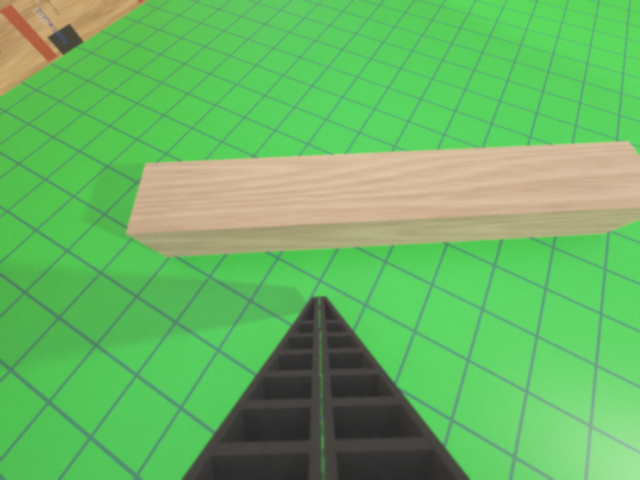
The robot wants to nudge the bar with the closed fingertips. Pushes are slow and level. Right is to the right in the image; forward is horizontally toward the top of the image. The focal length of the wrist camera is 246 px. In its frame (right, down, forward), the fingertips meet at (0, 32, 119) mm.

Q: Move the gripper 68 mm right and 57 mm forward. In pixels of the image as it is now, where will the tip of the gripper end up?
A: (438, 204)

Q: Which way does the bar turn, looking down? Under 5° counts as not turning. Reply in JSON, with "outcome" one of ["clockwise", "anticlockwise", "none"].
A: {"outcome": "anticlockwise"}

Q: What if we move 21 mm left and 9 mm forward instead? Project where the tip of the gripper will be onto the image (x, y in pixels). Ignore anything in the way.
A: (276, 287)
